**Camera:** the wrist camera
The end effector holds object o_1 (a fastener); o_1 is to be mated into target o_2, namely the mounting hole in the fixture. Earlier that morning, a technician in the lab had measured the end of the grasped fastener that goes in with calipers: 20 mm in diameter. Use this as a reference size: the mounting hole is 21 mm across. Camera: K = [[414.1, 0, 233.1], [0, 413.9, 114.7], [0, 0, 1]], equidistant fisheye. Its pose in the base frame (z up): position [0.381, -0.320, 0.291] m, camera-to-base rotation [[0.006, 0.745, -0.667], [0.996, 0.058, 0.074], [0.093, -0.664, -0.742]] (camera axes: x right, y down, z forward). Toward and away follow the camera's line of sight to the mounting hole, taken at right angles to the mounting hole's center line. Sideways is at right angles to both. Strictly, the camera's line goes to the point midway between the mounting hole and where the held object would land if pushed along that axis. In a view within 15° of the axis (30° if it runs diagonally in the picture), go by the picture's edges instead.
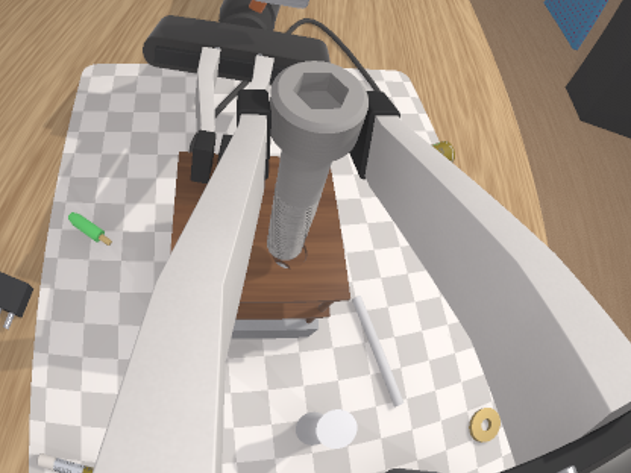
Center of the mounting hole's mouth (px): (289, 251)
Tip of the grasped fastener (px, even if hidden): (284, 244)
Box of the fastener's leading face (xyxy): [268, 229, 301, 259]
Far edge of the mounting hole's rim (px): (296, 237)
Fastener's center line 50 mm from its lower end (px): (296, 199)
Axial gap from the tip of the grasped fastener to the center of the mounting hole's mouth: 14.0 mm
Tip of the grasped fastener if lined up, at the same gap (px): (294, 241)
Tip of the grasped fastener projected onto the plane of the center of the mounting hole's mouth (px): (279, 254)
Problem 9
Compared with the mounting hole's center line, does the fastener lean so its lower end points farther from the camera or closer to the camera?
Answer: Farther
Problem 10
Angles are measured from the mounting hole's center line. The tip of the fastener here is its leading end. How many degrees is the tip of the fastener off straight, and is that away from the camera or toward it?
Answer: 3°, away from the camera
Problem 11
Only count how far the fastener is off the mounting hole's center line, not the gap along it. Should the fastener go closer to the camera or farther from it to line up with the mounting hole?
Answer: Farther
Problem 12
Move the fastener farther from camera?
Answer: Yes
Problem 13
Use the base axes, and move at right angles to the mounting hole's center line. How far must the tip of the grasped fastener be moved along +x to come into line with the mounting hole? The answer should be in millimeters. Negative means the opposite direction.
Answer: -1.4
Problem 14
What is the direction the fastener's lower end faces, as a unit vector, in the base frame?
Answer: [-0.01, 0.10, -1.00]
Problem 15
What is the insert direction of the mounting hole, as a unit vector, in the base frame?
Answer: [0.00, 0.00, -1.00]
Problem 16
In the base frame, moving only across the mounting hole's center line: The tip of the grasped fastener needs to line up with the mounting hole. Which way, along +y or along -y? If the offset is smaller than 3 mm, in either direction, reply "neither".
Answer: +y
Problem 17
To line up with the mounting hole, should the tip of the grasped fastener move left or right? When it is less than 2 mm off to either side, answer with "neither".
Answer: Right
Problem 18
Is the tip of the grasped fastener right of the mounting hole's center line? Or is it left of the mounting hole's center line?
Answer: Left
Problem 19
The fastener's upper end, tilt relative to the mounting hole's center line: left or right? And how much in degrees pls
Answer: Left, 5°
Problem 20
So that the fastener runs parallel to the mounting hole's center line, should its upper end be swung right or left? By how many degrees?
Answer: Right, 5°
